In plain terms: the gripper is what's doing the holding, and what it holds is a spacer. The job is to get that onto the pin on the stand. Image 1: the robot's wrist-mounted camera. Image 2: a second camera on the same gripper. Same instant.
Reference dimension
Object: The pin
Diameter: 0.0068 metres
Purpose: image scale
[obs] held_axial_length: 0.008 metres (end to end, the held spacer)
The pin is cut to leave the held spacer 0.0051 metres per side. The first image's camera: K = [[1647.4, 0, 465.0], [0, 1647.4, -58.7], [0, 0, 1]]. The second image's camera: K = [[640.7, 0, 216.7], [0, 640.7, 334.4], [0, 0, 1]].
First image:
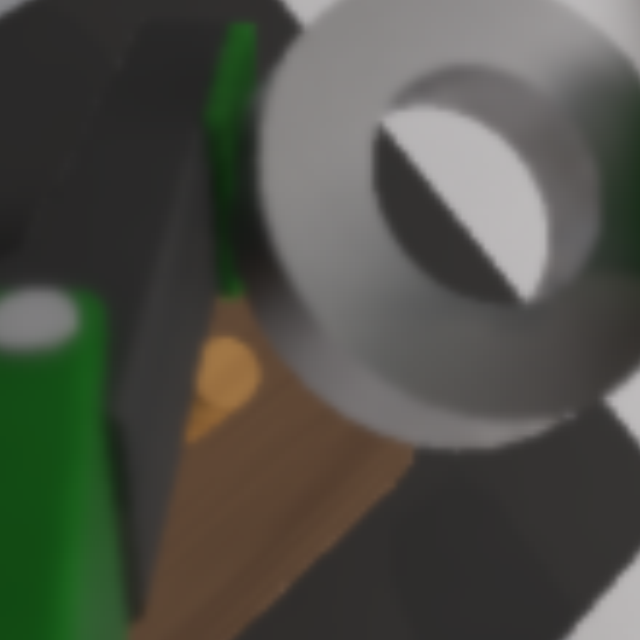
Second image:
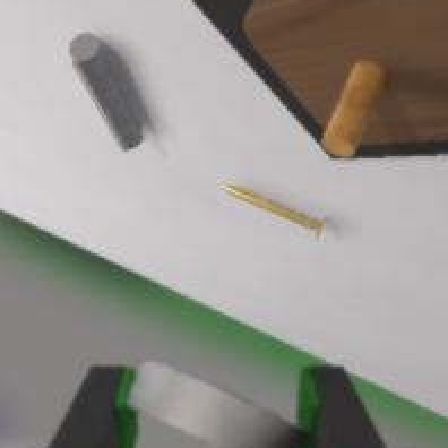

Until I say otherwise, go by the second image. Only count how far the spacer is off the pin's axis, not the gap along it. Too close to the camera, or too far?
Too close.
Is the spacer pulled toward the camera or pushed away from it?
pulled
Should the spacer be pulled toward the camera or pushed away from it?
pushed
